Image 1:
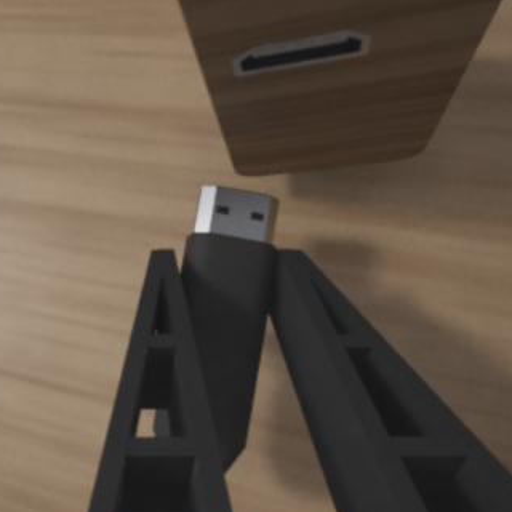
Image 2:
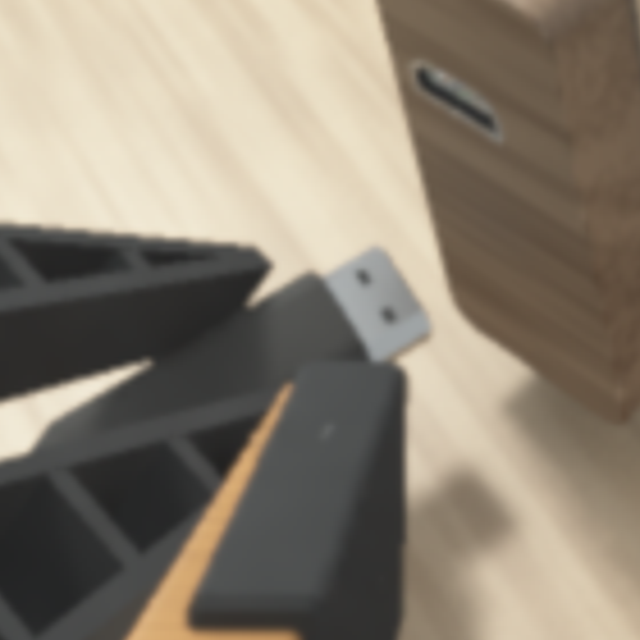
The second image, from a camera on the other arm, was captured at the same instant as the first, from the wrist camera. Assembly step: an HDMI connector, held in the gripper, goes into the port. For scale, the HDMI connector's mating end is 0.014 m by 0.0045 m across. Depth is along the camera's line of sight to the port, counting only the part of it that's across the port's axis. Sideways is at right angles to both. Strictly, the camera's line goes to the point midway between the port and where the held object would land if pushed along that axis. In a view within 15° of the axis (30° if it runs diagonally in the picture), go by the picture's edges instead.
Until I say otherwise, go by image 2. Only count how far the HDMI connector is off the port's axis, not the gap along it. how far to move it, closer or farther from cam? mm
closer, 31.9 mm
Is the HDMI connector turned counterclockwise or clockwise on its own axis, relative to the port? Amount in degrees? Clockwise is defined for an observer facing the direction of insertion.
Clockwise, 20 degrees
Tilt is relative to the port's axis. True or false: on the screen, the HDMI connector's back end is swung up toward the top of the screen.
True
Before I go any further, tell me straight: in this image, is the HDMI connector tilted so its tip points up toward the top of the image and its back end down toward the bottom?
No
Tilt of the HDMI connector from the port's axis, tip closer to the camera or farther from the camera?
Closer
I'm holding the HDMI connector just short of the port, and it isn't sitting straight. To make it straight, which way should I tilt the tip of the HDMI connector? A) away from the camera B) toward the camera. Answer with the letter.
A
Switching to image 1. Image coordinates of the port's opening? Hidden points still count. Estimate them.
(299, 52)
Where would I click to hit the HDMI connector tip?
(240, 192)
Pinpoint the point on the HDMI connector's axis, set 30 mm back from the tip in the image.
(212, 357)
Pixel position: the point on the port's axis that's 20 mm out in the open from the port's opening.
(307, 208)
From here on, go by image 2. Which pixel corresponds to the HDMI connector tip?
(405, 286)
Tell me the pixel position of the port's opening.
(454, 96)
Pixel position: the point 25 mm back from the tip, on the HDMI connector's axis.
(228, 393)
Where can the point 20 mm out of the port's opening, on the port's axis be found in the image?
(323, 198)
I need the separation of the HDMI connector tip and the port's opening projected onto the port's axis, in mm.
6.9 mm
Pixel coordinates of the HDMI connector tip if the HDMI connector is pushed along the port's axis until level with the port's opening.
(445, 253)
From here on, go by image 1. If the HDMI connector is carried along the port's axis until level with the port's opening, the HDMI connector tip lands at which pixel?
(239, 156)
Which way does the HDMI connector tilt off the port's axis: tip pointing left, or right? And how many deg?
Right, 12 degrees
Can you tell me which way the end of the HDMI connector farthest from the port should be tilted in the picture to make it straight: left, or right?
Right
